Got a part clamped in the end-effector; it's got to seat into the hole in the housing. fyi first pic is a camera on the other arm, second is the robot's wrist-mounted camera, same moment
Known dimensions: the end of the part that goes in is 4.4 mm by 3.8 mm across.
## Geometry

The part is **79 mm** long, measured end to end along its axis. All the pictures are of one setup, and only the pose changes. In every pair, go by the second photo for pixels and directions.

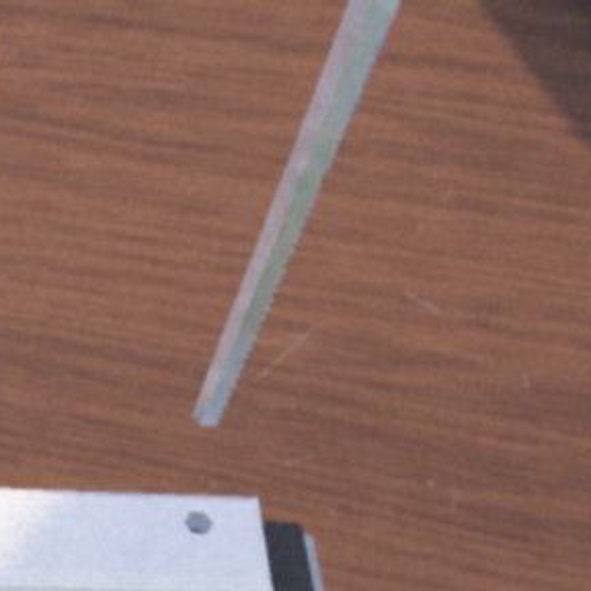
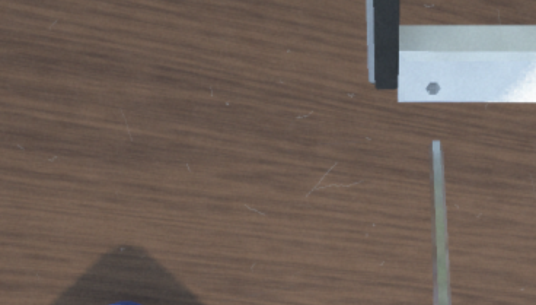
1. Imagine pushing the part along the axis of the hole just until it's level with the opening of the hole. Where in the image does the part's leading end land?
(432, 116)

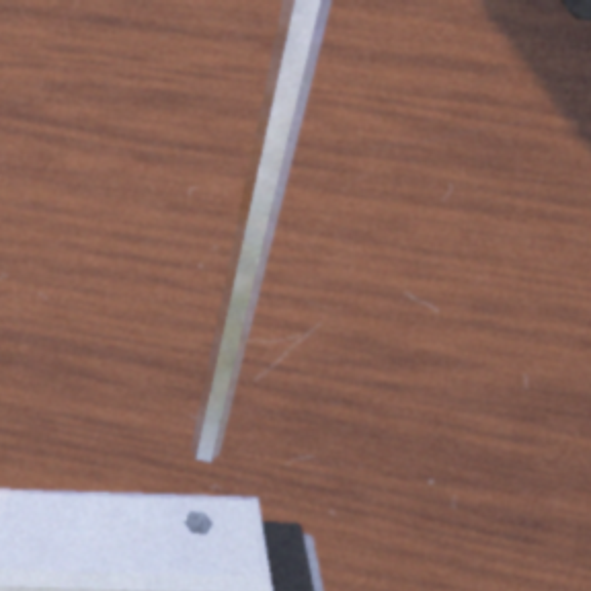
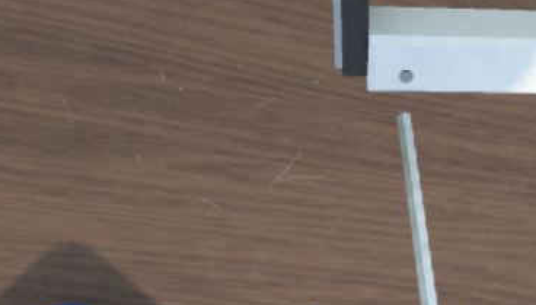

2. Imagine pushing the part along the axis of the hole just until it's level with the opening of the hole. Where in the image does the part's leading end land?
(402, 102)

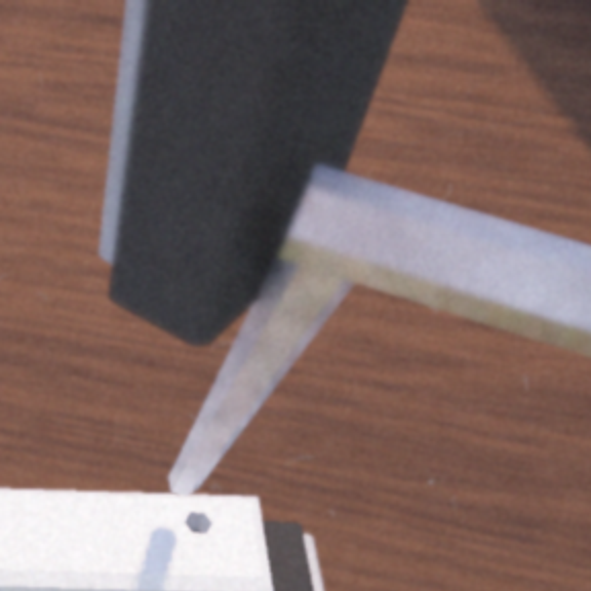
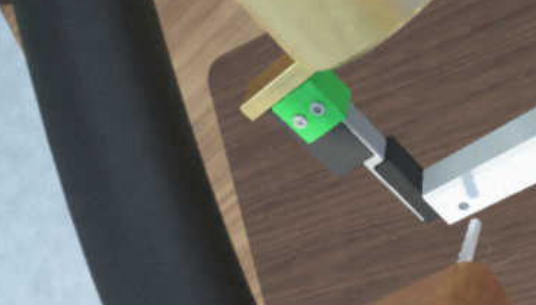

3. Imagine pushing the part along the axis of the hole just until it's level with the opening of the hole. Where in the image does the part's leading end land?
(474, 201)

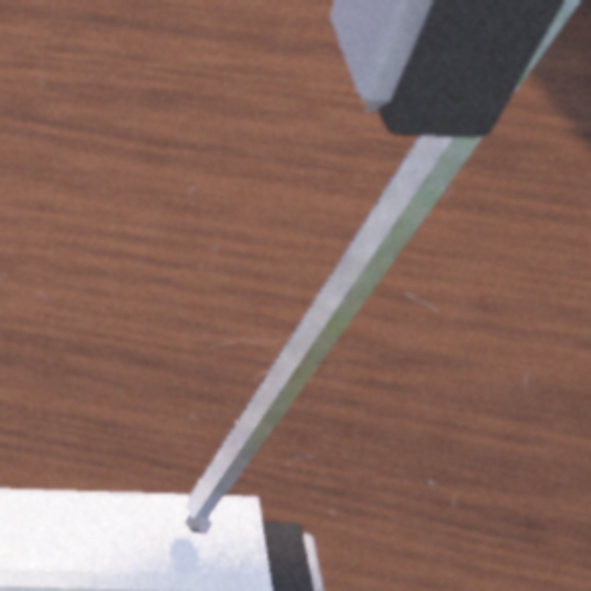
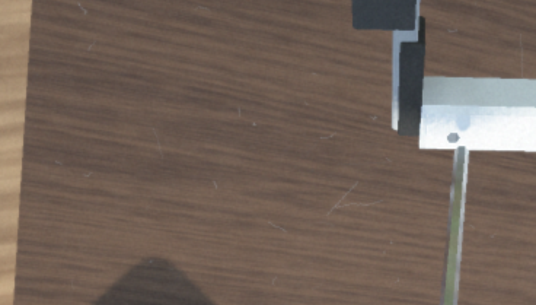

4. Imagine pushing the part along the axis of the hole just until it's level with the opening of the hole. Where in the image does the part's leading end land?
(460, 131)

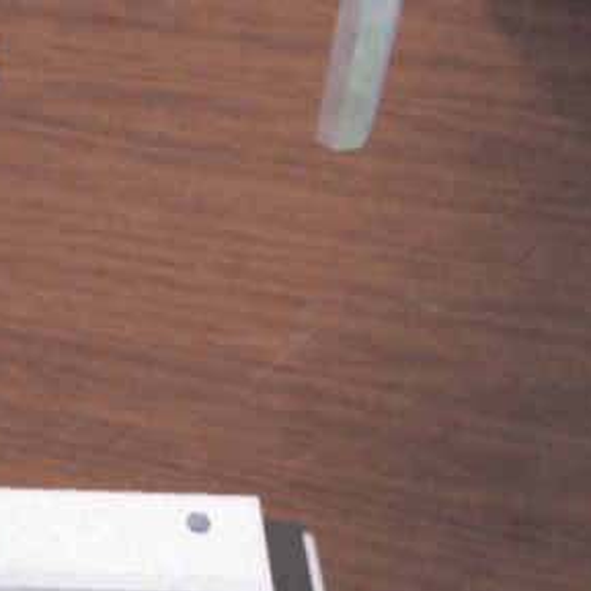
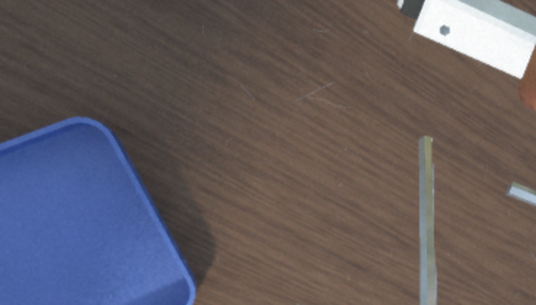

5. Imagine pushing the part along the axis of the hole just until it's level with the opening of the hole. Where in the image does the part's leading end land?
(449, 29)
